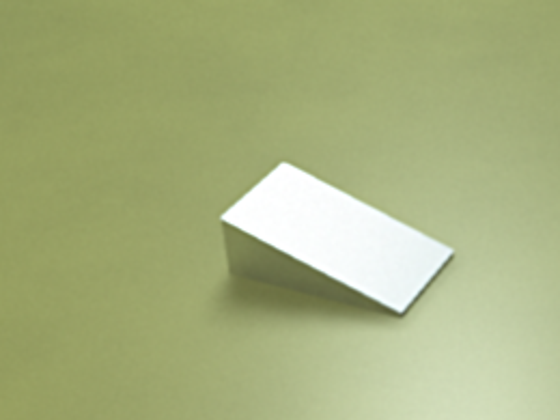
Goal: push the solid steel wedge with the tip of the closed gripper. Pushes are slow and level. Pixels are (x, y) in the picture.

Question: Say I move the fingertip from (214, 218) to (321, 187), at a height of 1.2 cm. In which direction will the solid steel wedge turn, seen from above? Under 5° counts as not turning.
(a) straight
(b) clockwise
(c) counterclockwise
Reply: b
